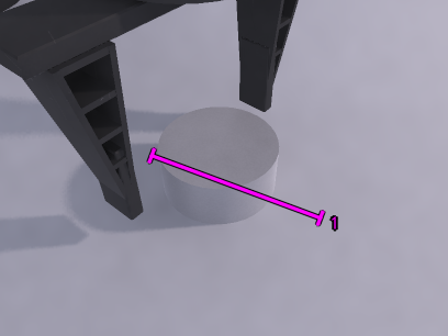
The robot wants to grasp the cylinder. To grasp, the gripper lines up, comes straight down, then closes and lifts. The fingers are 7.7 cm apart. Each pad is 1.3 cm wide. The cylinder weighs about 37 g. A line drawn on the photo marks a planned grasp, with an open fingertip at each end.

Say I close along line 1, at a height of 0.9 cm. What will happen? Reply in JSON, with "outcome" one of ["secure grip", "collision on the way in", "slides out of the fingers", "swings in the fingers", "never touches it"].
{"outcome": "secure grip"}
